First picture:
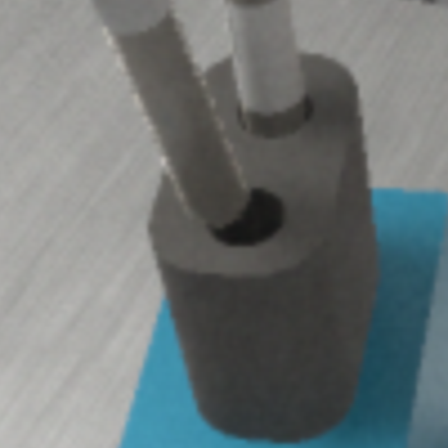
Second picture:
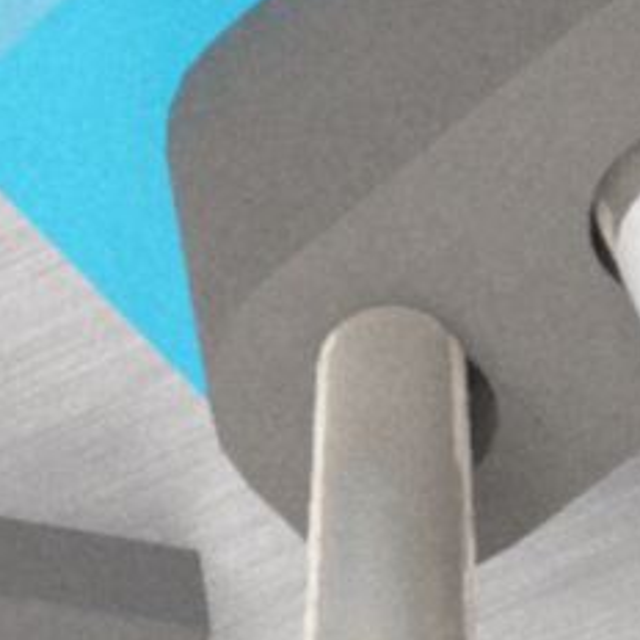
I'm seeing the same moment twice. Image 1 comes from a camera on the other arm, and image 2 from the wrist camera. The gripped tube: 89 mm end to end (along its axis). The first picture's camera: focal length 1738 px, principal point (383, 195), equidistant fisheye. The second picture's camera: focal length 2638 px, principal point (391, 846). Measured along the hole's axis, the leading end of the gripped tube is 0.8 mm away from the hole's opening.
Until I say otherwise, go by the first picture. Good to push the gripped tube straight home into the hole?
No. Swing the gripped tube's tail end 7 degrees right and 4 degrees farther from the camera, pivoting on its tip. Move the gripped tube 3.7 mm right and 3.4 mm closer to the camera. Then guide it straight in.
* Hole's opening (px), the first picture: (245, 216)
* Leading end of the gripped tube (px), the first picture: (217, 203)
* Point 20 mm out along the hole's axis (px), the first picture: (226, 124)
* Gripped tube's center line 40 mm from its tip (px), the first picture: (144, 29)
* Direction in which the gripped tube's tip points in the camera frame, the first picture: [0.18, 0.60, 0.78]
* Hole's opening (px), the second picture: (411, 422)
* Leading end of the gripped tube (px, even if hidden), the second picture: (391, 367)
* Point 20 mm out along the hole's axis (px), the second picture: (456, 571)
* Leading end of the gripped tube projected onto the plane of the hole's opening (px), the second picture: (390, 362)
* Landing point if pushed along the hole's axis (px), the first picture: (218, 206)

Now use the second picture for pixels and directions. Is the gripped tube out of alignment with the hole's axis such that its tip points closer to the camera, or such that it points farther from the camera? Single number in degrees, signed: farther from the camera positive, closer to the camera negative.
2

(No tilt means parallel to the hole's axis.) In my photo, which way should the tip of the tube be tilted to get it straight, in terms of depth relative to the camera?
Toward the camera
